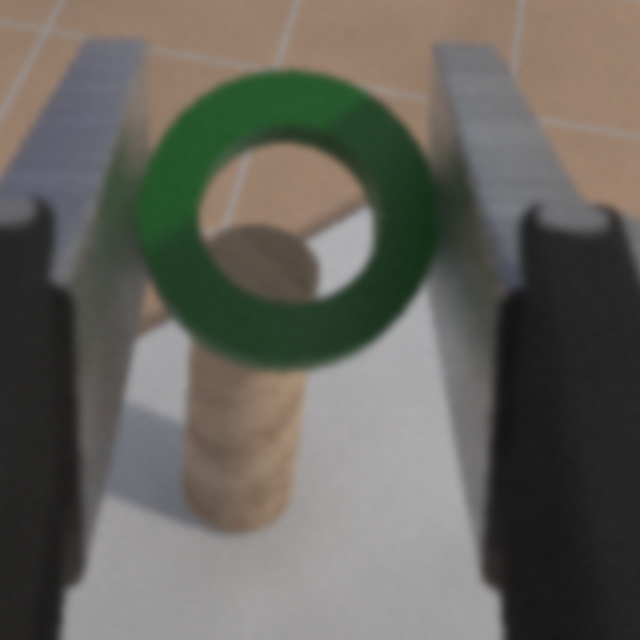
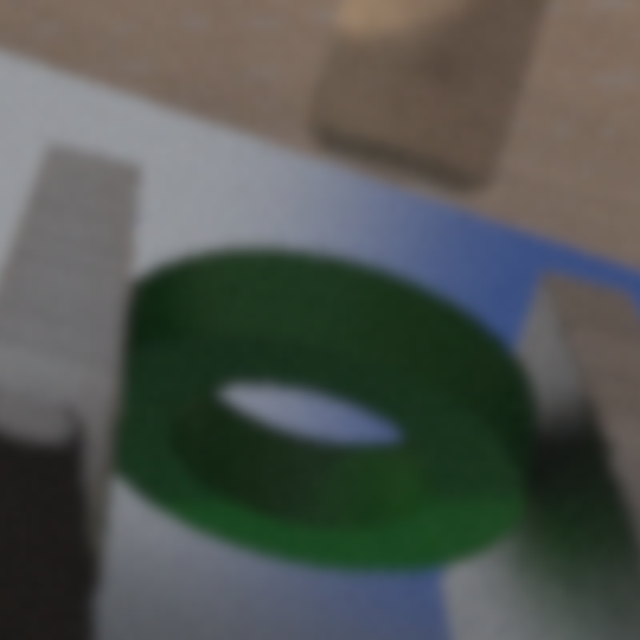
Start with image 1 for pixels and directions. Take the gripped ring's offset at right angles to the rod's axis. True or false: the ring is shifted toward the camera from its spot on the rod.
True
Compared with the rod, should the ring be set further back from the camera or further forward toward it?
Further back
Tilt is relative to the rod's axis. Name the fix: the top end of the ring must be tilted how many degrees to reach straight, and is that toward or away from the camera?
31.9 degrees away from the camera
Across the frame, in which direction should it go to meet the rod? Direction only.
left
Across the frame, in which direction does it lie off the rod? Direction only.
right
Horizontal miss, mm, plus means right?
2 mm
